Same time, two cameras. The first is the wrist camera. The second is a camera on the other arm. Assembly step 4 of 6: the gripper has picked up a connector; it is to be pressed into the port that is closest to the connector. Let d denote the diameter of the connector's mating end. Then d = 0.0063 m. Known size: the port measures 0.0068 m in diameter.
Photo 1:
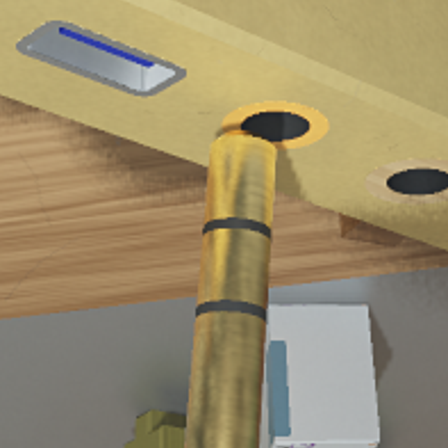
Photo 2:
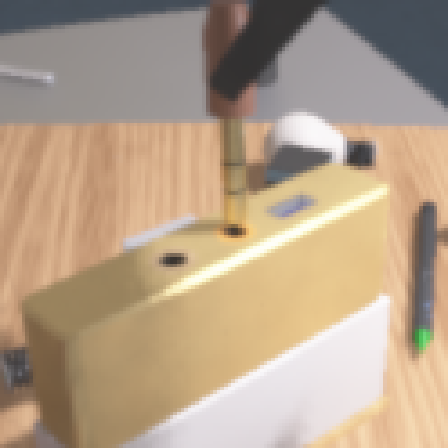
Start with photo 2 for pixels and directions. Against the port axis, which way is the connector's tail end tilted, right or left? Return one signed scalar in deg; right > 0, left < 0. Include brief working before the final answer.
Tip at (235, 221)
50 mm back along its center line: (227, 32)
If it were straight, that would be at (230, 35)
The difference has a component of 2.2 px left
At about 4.27 px/mm, that's 2.2 / 4.27 = 0.5 mm
Its tail end leans asin(0.5 / 50) = 1° that way, so its tip points right
Final answer: -1
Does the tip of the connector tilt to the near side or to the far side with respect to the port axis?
Near side
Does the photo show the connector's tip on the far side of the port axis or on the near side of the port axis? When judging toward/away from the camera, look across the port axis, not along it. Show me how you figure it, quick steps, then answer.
Photo 2: tip at (235, 221), port at (235, 231)
Photo 1: tip at (243, 140), port at (275, 126)
Let g be the gap along the axis, d the offset away from photo 2's camera, and s the offset to the right in photo 2
s ≈ 0.2 mm
In photo 2 it looks 2.6 mm out along the axis: 0.87 g + 0.49 d = 2.6
In photo 1 it looks -3.0 mm across the axis (right is positive): -0.99 d - 0.15 s = -3.0
Solving: g = 1.3 mm, d = 3.0 mm
Final answer: Far side
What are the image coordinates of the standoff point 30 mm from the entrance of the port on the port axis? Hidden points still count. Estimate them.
(231, 123)
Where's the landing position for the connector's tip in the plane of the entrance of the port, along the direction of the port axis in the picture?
(235, 225)
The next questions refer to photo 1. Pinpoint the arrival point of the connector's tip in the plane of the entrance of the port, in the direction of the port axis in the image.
(244, 127)
